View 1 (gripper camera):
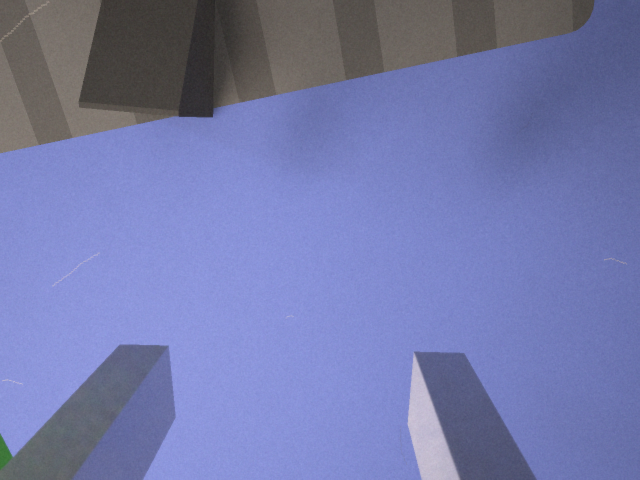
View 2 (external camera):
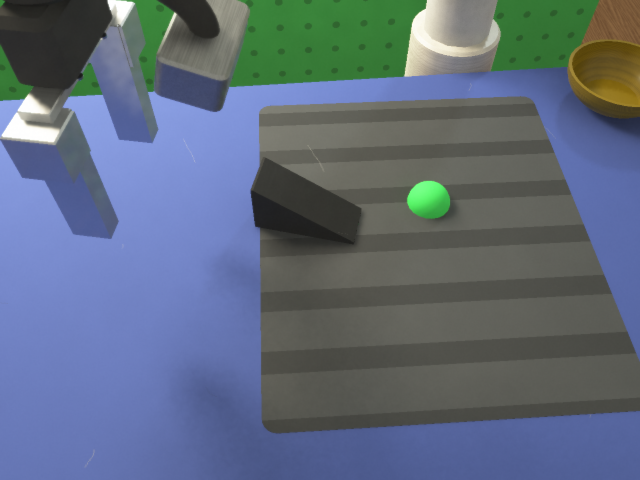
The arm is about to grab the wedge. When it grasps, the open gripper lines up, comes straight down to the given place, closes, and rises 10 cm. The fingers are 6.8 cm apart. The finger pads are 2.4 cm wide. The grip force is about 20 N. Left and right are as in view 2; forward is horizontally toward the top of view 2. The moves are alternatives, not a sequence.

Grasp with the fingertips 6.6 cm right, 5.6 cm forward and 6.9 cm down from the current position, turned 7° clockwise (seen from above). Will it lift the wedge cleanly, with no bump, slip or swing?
No

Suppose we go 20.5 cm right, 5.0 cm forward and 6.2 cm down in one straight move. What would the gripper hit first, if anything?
Nothing

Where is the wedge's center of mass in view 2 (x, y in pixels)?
(294, 204)

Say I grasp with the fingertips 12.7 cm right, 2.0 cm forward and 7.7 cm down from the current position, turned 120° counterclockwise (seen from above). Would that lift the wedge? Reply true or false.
false

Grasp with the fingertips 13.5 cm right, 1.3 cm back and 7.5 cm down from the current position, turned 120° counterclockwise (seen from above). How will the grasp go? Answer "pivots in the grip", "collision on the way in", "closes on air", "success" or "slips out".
closes on air

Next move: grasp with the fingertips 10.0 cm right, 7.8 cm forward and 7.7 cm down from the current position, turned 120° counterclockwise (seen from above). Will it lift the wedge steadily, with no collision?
No
